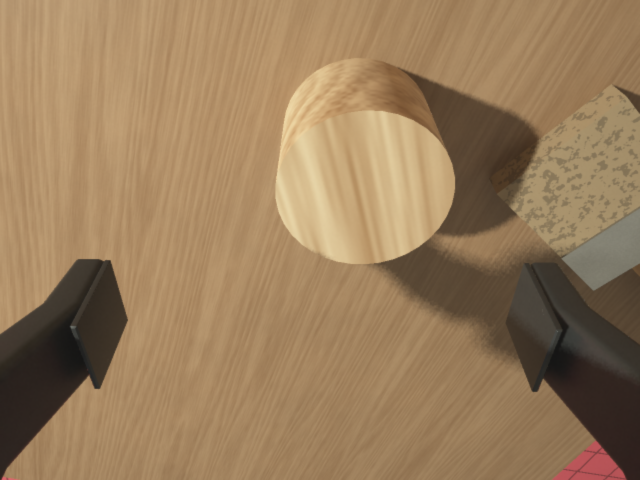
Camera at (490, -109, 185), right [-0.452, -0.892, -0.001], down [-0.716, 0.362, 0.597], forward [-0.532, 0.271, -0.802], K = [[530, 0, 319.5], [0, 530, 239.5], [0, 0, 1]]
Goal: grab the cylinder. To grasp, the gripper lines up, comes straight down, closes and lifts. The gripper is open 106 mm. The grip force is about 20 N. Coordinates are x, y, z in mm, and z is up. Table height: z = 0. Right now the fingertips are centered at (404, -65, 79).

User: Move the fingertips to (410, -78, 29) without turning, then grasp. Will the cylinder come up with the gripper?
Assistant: Yes

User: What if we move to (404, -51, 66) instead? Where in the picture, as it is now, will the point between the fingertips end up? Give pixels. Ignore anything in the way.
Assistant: (276, 278)

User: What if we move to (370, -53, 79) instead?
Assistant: (332, 377)

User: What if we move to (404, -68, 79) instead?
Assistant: (329, 287)

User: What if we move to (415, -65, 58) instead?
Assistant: (300, 216)

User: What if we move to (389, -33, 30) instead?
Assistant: (262, 259)

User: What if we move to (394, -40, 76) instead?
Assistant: (259, 335)

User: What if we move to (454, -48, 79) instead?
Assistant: (151, 170)

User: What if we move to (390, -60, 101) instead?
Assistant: (326, 393)
